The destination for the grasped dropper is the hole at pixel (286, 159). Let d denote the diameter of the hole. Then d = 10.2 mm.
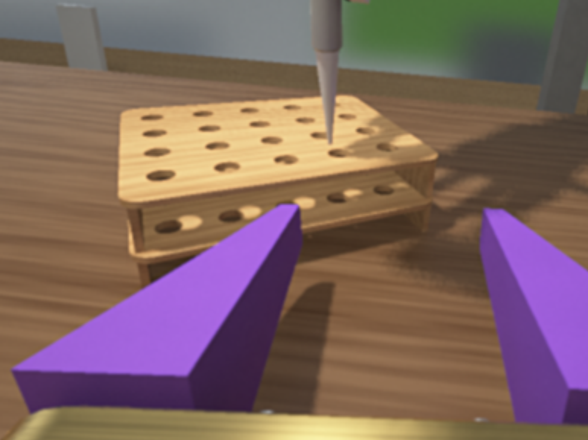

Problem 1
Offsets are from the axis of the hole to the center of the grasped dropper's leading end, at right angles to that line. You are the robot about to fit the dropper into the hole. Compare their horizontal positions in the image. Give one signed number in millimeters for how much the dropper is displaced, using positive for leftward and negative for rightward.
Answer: -18.1 mm

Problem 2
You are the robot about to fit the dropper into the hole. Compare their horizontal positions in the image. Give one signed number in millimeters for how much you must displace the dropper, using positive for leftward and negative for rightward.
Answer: +18.1 mm

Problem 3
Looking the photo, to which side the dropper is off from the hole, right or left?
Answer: Right

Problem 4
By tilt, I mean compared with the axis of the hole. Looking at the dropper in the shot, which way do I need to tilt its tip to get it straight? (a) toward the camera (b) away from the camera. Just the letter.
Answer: a

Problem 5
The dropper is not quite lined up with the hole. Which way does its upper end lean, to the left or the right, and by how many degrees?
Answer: To the left, 2.7°

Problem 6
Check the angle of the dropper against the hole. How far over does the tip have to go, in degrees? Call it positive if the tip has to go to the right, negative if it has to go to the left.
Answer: -2.7°

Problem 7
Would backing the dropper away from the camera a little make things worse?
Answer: Yes

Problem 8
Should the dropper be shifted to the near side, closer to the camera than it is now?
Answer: Yes

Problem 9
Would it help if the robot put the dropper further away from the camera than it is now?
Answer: No
